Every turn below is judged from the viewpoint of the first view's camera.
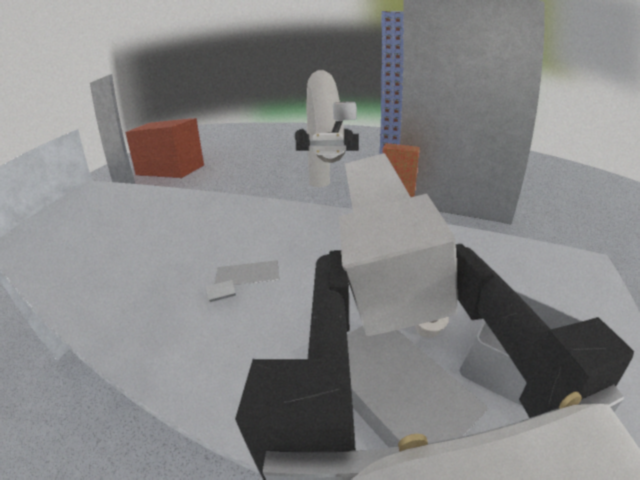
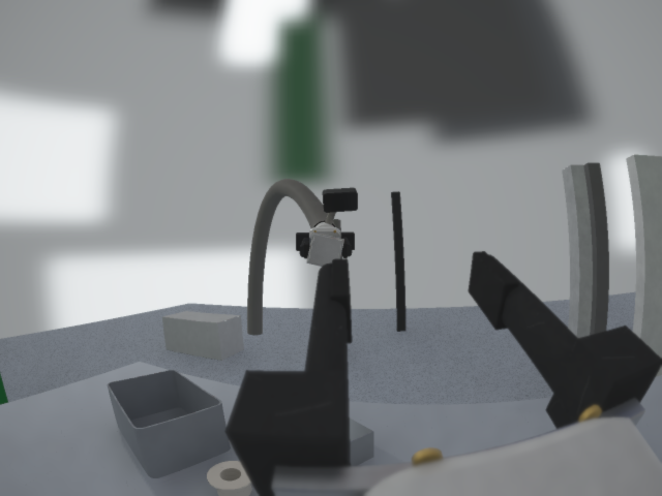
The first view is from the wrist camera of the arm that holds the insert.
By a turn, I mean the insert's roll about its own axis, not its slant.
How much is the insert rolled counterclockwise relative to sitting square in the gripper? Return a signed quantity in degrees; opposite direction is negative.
14
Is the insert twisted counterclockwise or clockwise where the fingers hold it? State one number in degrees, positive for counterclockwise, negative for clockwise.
14
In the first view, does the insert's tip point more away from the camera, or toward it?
Away
